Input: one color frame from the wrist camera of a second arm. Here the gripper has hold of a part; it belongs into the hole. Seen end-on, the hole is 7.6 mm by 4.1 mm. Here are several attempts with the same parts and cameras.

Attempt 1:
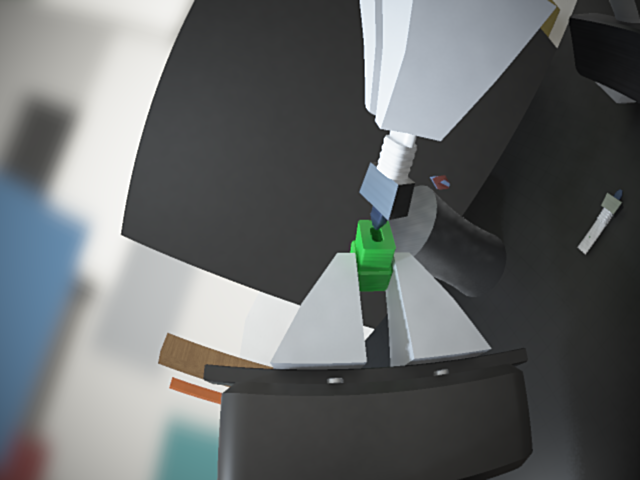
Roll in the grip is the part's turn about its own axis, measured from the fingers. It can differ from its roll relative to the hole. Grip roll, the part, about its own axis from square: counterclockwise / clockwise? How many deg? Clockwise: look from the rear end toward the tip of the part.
25° counterclockwise

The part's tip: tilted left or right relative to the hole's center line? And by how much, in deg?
5° left

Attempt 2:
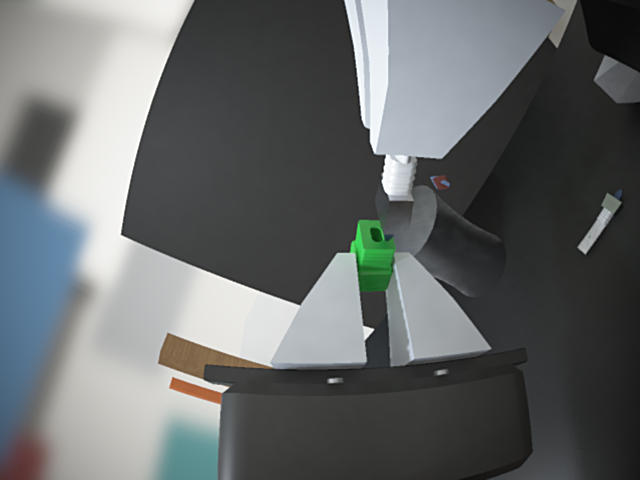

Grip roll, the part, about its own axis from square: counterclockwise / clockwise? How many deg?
0°

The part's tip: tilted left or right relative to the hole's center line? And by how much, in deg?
1° right

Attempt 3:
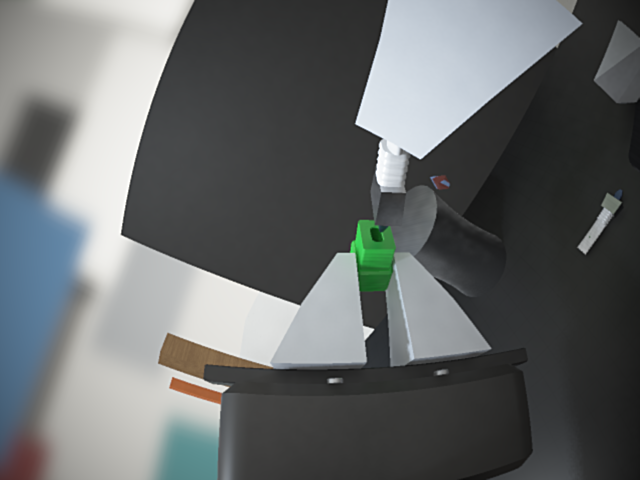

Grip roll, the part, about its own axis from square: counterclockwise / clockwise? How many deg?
13° counterclockwise

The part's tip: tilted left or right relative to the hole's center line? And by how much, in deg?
1° right

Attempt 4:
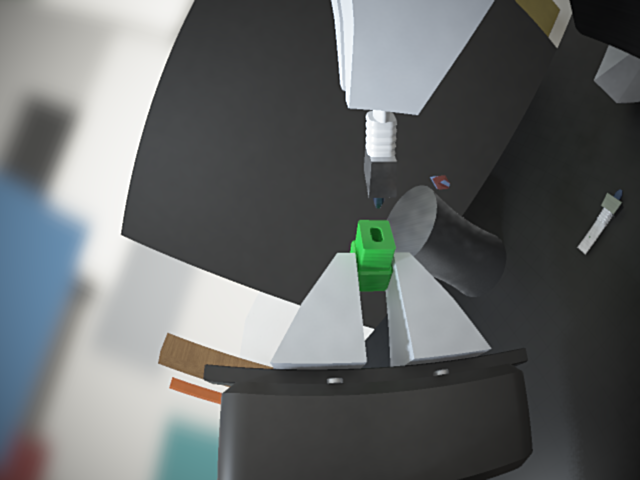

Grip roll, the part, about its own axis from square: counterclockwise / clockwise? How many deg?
3° clockwise

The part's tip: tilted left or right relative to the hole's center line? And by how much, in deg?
5° right

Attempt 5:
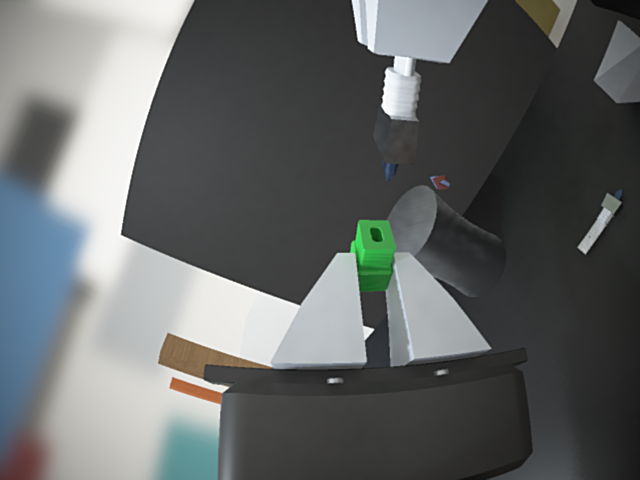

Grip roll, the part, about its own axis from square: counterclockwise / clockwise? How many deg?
0°

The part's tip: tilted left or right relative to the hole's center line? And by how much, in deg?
0°

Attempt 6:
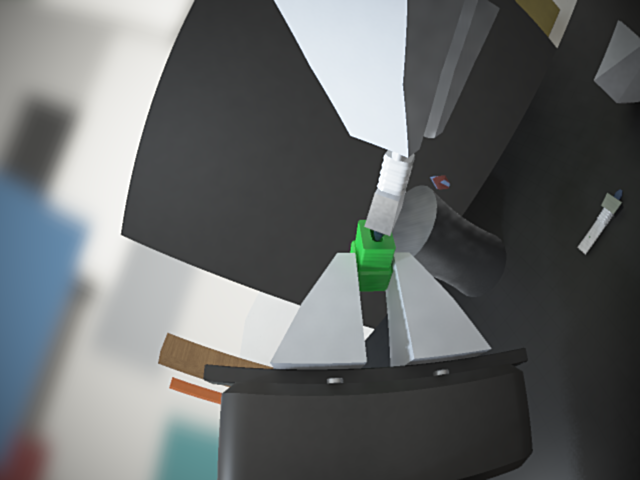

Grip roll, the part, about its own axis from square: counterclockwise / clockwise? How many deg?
16° counterclockwise

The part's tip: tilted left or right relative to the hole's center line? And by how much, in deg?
3° left

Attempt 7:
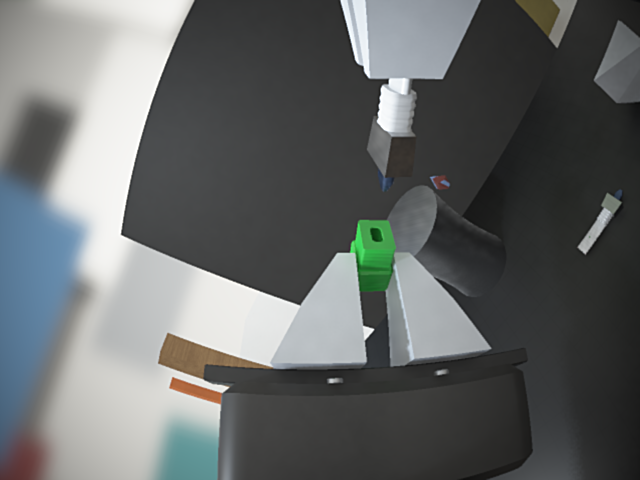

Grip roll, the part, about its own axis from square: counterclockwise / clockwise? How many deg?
9° counterclockwise

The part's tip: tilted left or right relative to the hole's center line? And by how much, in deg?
0°

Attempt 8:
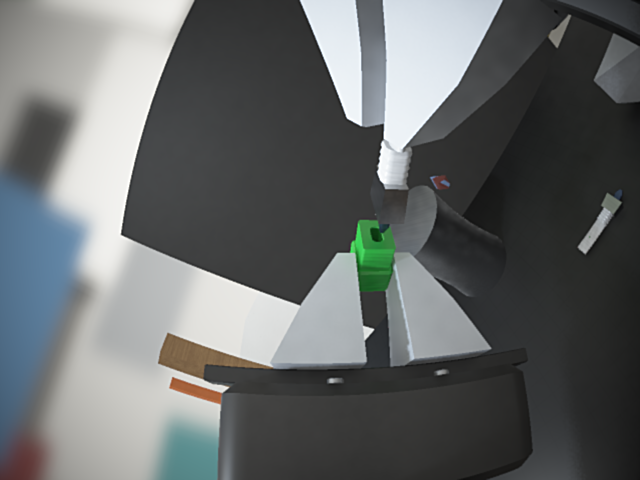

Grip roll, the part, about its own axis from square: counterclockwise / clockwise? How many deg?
31° clockwise

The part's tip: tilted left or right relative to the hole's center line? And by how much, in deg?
1° right
